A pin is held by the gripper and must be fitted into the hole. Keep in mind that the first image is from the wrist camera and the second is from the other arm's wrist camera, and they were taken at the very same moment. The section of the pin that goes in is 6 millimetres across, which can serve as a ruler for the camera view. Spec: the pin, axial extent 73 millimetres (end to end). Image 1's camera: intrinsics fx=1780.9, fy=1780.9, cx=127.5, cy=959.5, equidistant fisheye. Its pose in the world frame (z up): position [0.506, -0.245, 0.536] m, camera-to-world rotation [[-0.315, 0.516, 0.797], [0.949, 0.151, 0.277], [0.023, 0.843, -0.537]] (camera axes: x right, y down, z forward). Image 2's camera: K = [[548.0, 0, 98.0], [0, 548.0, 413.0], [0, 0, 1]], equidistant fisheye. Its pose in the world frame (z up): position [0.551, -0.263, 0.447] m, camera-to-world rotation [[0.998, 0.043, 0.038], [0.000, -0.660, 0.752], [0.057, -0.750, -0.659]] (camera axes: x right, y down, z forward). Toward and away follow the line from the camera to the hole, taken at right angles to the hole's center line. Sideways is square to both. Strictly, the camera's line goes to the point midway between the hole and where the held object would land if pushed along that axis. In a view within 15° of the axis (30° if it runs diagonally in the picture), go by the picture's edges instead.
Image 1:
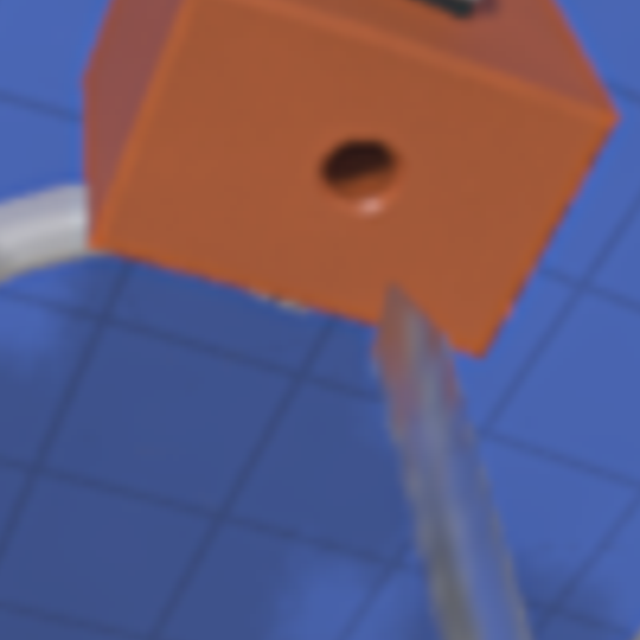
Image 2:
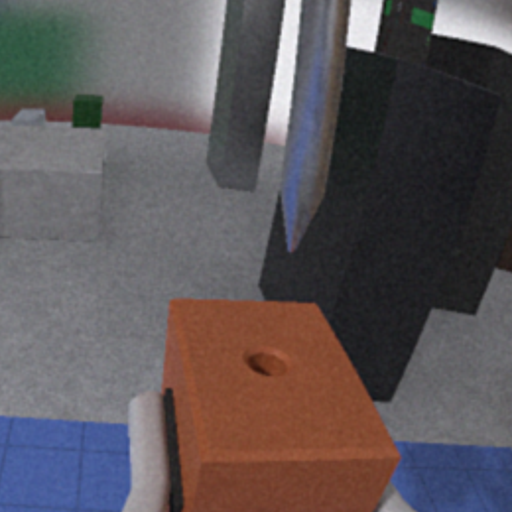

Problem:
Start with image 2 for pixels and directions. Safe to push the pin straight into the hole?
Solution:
Yes. It's lined up and straight, so slide it straight in.
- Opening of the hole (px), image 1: (361, 175)
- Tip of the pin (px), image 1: (393, 287)
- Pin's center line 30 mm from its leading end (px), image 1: (456, 528)
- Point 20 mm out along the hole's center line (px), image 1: (395, 296)
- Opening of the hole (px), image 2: (268, 360)
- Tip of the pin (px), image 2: (291, 250)
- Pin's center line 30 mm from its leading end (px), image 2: (323, 31)
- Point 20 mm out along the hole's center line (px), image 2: (292, 242)
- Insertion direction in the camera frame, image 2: [0.00, 0.75, 0.66]
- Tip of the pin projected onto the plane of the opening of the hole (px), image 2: (268, 360)
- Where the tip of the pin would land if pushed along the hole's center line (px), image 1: (361, 175)
